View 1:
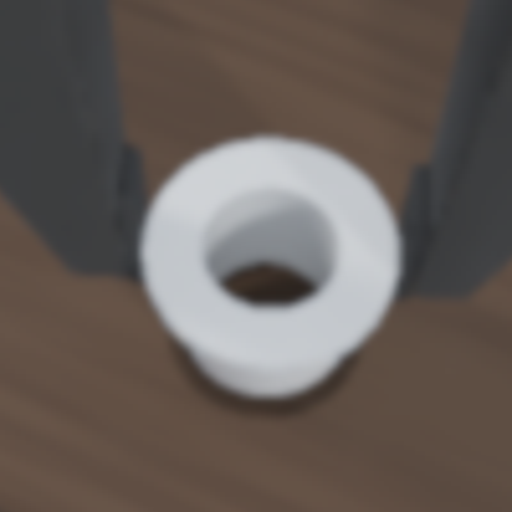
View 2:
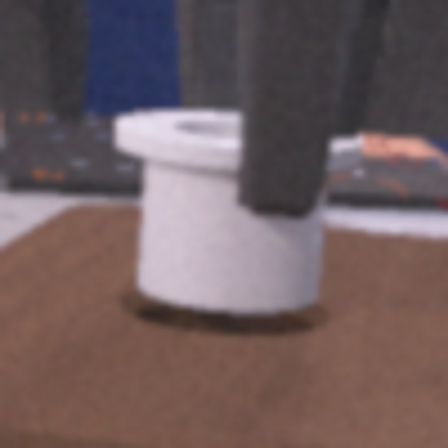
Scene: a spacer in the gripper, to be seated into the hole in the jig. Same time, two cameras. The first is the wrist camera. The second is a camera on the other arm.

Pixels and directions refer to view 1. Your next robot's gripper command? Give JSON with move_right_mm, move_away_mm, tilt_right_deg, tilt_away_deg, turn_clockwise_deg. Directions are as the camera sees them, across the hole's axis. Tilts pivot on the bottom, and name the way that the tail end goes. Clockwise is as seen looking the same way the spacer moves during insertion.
{"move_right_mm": 0.0, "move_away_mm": -0.1, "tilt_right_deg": 0, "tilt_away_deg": 0, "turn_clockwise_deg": 0}
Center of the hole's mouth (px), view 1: [265, 325]
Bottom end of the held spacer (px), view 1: [266, 316]
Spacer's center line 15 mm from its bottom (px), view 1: [270, 255]
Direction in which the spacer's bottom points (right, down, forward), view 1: [-0.02, 0.34, 0.94]
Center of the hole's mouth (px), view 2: [225, 308]
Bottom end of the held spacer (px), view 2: [227, 289]
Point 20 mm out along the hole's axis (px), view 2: [239, 118]
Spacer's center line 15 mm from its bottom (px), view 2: [238, 146]
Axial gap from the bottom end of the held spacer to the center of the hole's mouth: 2.1 mm
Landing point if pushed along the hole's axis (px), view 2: [226, 308]
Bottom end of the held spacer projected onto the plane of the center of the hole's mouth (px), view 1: [265, 324]

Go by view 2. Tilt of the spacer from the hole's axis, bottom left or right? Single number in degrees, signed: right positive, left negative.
0
